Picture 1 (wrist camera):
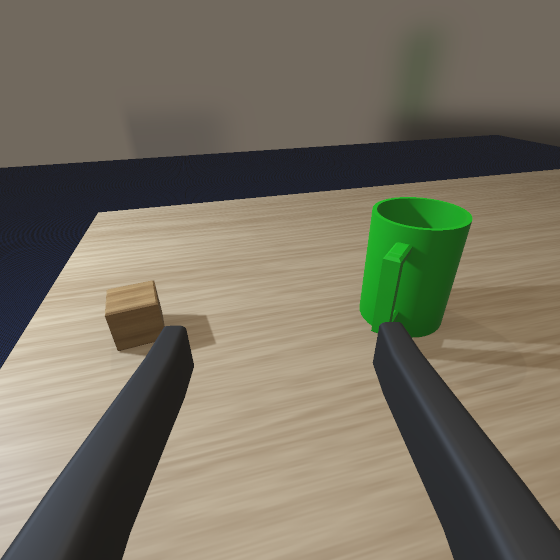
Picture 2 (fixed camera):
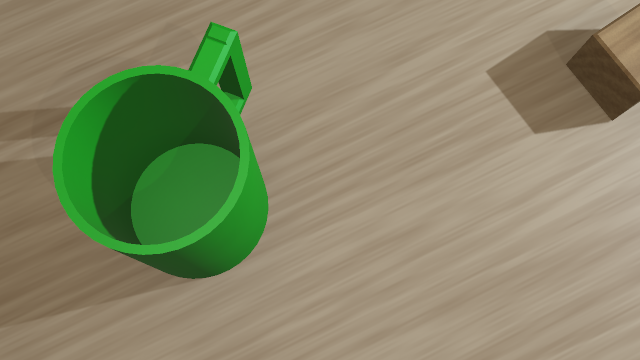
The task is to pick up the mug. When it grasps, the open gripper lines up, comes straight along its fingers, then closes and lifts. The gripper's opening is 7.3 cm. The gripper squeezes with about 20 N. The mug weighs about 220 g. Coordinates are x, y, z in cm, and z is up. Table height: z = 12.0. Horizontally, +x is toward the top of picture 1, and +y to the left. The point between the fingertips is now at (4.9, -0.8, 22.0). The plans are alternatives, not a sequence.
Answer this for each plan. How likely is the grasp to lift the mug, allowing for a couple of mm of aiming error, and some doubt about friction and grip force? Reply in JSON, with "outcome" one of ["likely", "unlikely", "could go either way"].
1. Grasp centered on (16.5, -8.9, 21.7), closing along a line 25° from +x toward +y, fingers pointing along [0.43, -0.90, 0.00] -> {"outcome": "unlikely"}
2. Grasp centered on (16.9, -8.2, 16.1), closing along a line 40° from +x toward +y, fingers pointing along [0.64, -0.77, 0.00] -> {"outcome": "likely"}
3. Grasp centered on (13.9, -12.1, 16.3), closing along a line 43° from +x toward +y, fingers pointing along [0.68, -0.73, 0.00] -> {"outcome": "unlikely"}
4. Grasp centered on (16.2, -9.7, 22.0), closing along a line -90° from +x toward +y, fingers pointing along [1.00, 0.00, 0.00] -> {"outcome": "unlikely"}
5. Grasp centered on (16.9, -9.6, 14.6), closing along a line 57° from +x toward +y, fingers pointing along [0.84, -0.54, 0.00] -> {"outcome": "likely"}
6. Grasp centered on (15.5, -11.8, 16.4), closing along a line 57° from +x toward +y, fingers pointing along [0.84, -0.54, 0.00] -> {"outcome": "likely"}
